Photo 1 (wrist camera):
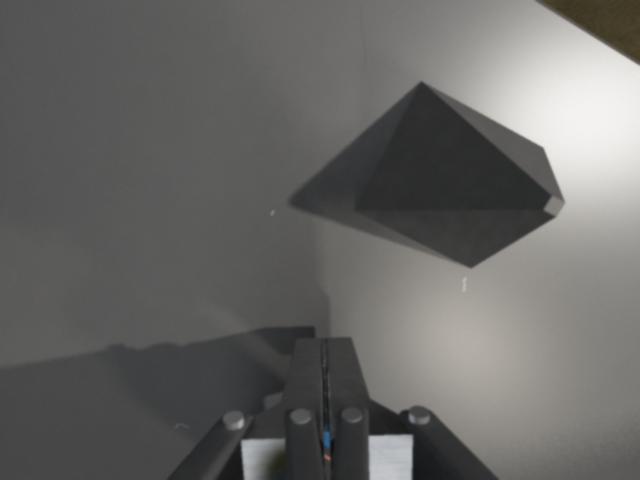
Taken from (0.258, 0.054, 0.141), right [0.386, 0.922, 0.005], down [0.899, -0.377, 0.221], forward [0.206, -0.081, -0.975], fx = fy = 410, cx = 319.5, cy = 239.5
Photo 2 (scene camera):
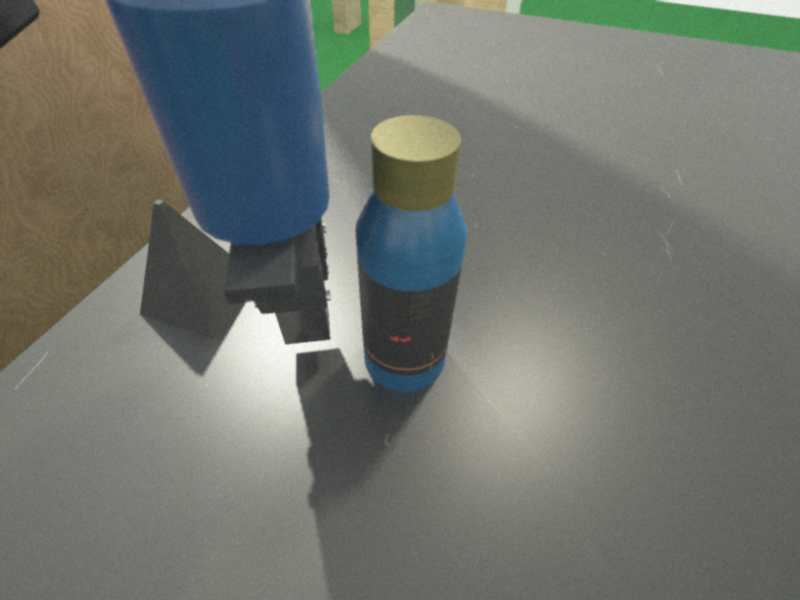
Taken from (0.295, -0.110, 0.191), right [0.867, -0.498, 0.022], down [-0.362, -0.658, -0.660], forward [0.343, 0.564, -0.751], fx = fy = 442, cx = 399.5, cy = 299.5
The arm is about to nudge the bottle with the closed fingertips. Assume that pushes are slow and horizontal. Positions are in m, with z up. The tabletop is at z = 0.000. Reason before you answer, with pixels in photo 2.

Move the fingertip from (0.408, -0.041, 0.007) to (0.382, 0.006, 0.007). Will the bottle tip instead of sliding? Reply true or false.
Center of mass: (408, 285)
Path: (521, 371) to (424, 325)
The push is 0.007 m up, and the edge of the base is 0.021 m past the center of mass.
Tipping takes table friction over about 3.0, and most tables have less.
Answer: false
